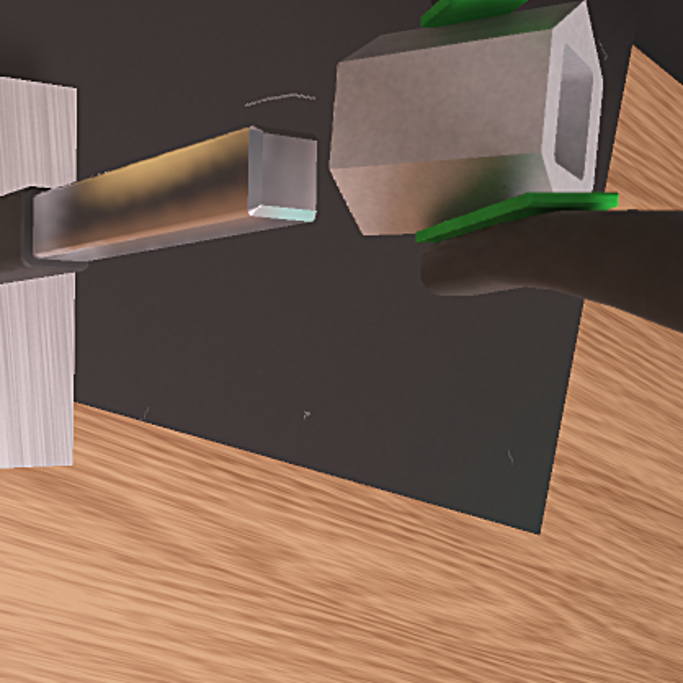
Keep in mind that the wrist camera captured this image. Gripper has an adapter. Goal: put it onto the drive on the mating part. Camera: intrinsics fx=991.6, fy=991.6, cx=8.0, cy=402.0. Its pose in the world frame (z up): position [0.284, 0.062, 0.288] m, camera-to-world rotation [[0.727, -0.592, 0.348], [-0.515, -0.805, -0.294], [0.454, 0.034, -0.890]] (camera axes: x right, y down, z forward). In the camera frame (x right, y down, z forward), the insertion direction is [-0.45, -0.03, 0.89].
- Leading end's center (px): [369, 135]
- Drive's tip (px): [289, 172]
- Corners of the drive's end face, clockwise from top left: [261, 130], [318, 139], [317, 213], [260, 207]
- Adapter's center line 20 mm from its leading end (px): [536, 118]
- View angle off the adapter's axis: 67 degrees
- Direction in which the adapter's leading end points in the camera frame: [-0.73, -0.08, 0.68]
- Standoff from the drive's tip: 12.4 mm
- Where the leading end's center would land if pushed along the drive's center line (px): [302, 153]
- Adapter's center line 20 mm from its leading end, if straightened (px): [507, 99]
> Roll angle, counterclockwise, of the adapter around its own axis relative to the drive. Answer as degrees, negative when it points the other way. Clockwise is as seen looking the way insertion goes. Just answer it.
-3
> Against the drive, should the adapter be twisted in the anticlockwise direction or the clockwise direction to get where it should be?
anticlockwise
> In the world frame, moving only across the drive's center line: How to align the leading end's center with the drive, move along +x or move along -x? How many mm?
-x, 3.5 mm
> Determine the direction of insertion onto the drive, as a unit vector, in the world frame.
[0.00, 0.00, -1.00]
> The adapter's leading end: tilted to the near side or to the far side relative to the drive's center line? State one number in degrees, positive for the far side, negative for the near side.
-19
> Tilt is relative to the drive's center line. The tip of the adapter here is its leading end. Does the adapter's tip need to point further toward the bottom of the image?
Yes
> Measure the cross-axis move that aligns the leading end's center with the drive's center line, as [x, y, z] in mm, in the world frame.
[-3.5, -1.0, 0.0]
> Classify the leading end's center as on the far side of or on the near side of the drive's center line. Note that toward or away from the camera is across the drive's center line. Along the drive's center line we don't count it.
Far side
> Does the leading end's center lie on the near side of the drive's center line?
No
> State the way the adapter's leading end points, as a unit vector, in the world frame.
[-0.25, 0.24, -0.94]
